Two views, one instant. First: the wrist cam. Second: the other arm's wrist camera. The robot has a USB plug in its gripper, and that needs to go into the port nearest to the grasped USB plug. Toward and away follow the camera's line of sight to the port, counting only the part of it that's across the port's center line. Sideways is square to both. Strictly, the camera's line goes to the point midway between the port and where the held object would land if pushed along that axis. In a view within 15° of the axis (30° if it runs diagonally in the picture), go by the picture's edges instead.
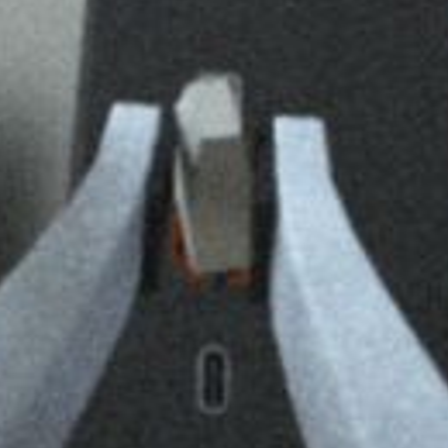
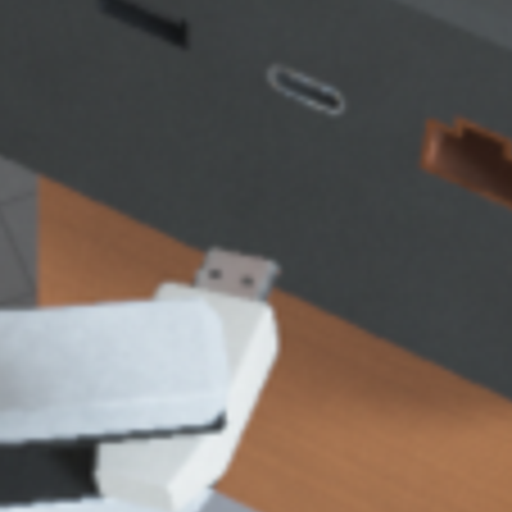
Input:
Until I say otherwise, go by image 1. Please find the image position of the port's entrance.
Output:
[213, 379]

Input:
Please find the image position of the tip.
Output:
[211, 263]

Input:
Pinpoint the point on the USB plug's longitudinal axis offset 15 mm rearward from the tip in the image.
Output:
[213, 188]

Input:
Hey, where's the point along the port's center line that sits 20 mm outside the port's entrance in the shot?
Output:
[218, 320]

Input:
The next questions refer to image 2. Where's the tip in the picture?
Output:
[244, 261]

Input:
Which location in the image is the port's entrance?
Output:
[306, 89]

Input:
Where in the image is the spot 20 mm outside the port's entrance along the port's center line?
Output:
[221, 213]

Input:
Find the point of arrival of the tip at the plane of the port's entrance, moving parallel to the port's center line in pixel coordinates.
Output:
[348, 102]

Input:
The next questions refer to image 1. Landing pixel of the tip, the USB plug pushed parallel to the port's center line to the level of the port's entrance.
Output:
[206, 343]

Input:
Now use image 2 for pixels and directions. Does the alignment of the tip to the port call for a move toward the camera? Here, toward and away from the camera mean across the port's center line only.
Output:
No

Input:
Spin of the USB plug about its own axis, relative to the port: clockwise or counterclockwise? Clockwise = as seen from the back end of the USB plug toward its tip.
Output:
Counterclockwise

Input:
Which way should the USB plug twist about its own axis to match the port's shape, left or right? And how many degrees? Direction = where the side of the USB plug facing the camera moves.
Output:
Right, 11 deg

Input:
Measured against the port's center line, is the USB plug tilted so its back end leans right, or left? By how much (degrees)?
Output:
Right, 7 deg

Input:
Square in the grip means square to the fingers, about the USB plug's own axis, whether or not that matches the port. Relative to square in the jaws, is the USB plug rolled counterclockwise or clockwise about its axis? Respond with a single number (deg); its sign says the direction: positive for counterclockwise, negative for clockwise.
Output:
14

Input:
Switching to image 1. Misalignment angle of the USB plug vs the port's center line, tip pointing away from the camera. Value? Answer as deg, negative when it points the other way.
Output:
-7
